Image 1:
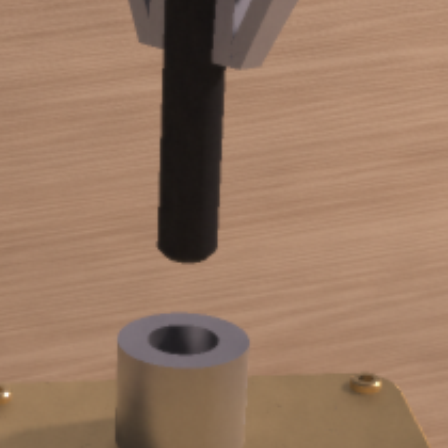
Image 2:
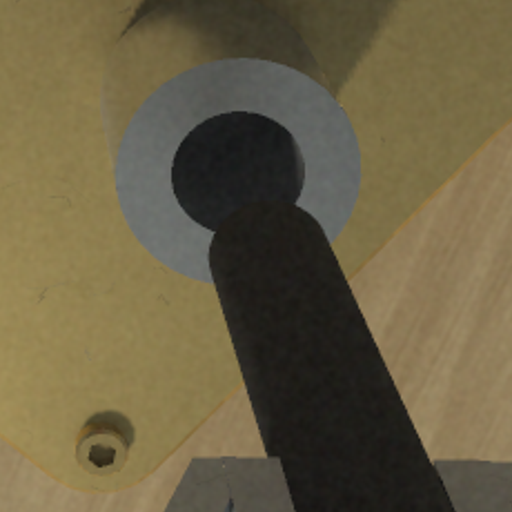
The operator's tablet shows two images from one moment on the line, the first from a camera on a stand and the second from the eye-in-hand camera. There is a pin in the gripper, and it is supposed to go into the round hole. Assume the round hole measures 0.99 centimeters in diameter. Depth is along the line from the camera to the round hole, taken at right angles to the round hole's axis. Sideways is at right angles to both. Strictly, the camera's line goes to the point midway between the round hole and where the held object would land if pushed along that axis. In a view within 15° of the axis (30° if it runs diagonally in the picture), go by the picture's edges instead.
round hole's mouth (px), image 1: (183, 339)
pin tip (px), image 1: (186, 255)
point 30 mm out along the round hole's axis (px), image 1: (191, 129)
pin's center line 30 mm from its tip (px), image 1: (195, 35)
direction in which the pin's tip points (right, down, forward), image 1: [0.01, 0.87, 0.49]
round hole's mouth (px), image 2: (238, 173)
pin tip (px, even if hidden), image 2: (265, 248)
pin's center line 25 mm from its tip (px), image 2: (344, 454)
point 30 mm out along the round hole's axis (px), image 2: (316, 382)
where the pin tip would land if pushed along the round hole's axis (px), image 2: (237, 174)
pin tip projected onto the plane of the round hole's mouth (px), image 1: (183, 339)

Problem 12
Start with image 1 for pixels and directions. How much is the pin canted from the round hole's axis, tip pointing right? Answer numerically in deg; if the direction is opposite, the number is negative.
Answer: 0
